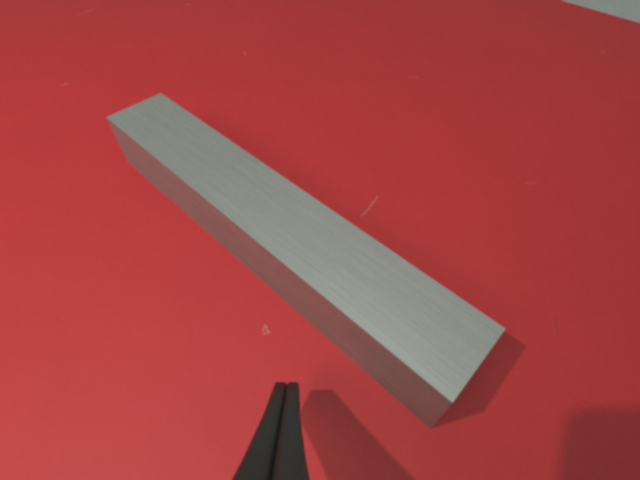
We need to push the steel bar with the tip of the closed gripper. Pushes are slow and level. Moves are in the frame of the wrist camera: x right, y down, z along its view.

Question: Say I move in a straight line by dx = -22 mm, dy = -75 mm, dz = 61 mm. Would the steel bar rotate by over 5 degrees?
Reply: No.

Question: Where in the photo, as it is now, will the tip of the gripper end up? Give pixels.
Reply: (250, 184)
